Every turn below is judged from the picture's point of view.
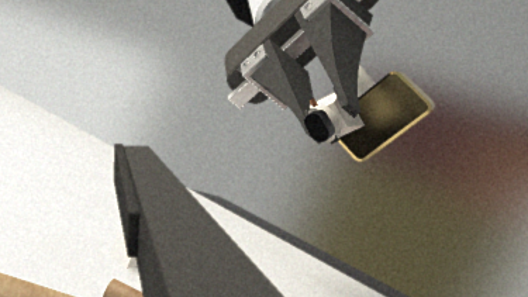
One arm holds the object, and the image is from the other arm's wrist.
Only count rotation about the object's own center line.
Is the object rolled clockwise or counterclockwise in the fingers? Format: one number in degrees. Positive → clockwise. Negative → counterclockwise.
13
